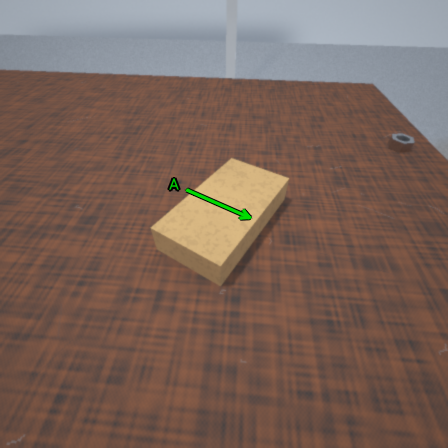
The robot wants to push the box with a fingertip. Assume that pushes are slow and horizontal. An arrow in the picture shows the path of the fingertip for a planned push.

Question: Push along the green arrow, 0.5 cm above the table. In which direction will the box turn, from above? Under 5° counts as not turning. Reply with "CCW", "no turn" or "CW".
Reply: CW
